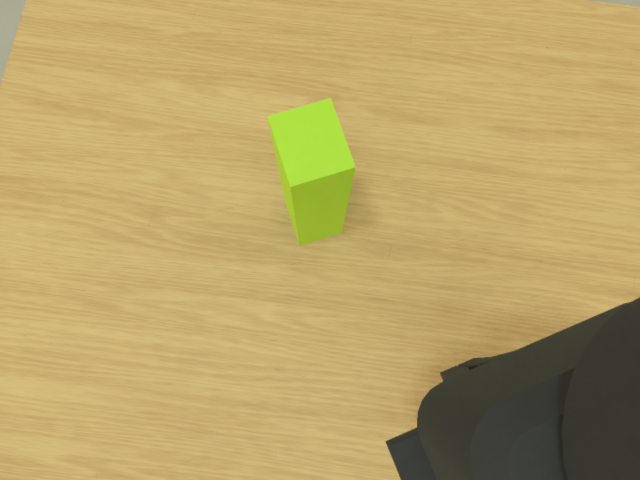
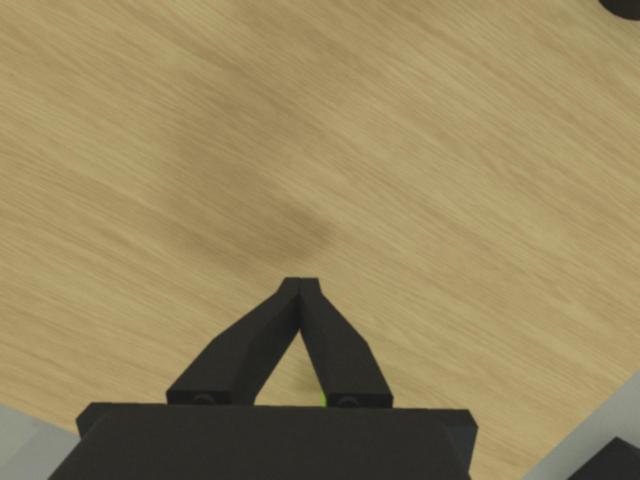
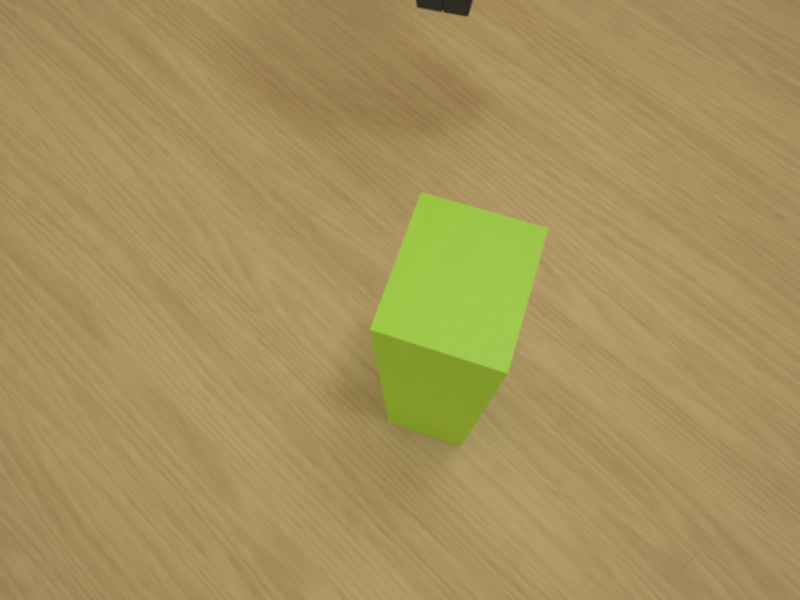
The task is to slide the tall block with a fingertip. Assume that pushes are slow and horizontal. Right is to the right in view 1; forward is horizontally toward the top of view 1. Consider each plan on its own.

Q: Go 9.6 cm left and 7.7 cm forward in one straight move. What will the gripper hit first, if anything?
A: The tall block

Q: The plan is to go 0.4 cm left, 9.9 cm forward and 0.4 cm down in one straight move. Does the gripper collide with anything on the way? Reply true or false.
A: false

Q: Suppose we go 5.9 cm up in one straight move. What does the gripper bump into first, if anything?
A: Nothing

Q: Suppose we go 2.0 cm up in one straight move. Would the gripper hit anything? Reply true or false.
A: false
